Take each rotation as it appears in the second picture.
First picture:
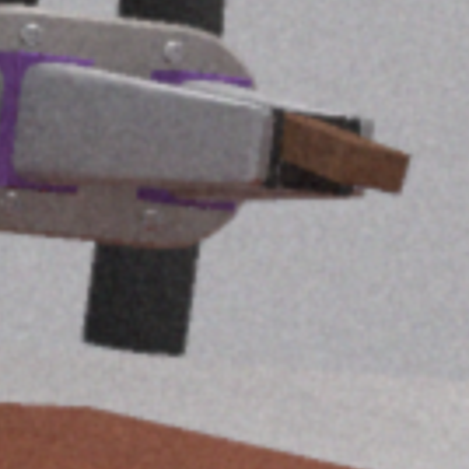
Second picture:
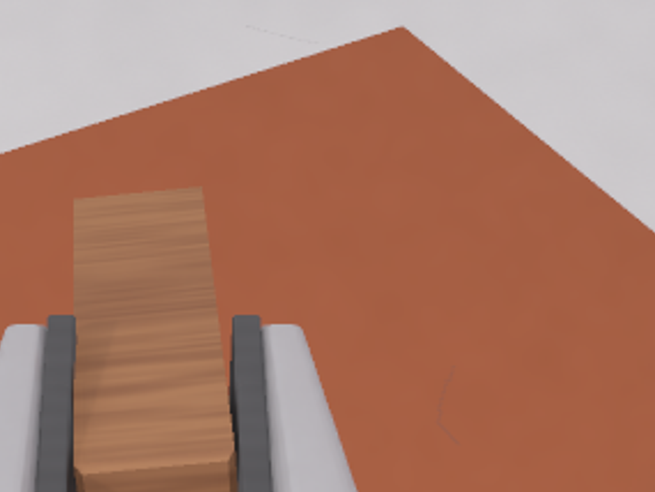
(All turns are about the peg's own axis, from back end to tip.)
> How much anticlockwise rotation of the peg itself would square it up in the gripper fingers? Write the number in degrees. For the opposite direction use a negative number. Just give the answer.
-5
